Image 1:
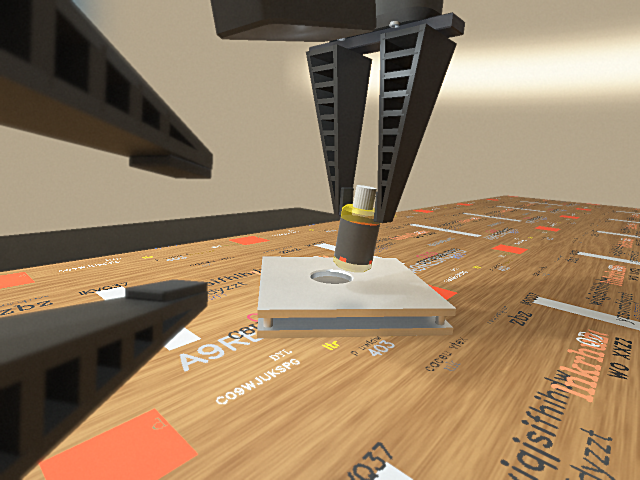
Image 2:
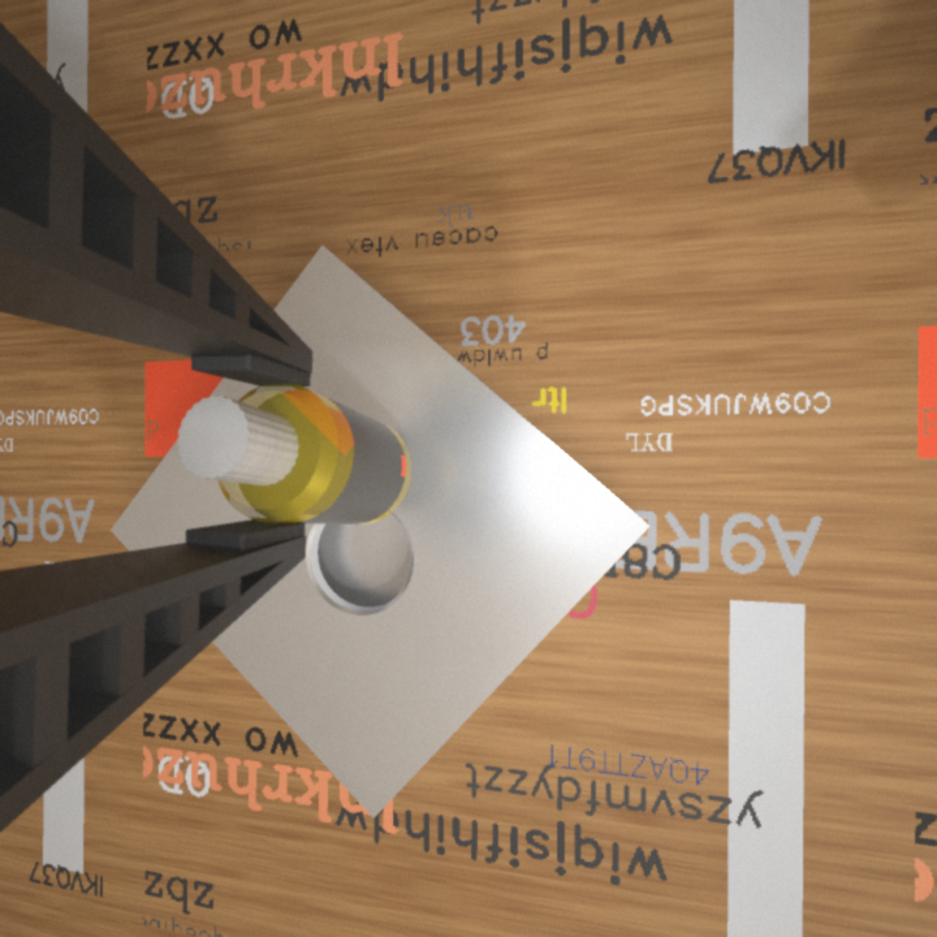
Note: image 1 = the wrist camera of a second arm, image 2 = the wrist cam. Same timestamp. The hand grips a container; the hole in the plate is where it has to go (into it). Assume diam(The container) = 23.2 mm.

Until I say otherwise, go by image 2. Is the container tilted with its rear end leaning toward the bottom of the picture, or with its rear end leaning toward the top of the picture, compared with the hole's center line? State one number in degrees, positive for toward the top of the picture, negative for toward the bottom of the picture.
7
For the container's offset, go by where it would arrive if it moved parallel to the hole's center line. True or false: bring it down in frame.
True
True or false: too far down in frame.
False
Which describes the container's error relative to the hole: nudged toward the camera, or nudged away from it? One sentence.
It's nudged toward the camera.
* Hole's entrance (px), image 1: (331, 276)
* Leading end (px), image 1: (351, 266)
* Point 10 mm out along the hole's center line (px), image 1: (332, 261)
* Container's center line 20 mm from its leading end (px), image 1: (357, 234)
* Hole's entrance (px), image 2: (358, 557)
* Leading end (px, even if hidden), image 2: (366, 472)
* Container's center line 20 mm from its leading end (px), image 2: (319, 461)
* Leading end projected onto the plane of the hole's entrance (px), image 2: (388, 472)
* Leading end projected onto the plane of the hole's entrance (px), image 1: (350, 287)
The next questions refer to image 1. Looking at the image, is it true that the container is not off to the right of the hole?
No
